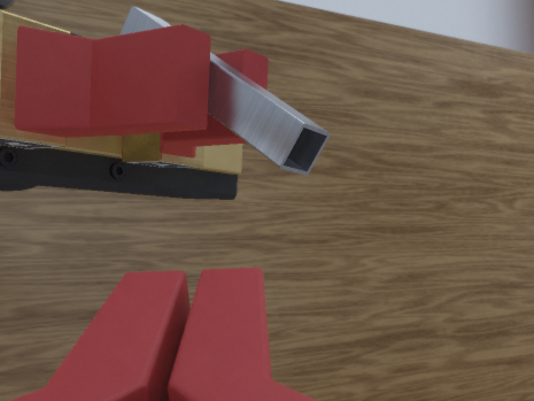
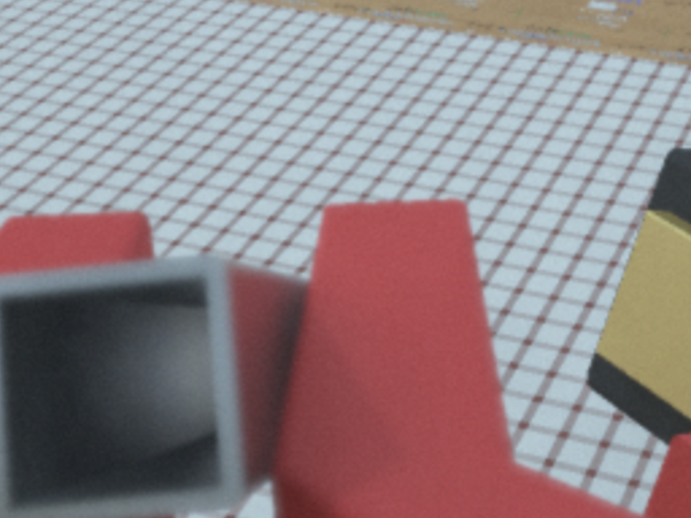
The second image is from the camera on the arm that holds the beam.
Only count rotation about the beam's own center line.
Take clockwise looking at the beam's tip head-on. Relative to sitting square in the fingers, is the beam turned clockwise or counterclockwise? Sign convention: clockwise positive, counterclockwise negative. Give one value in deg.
3
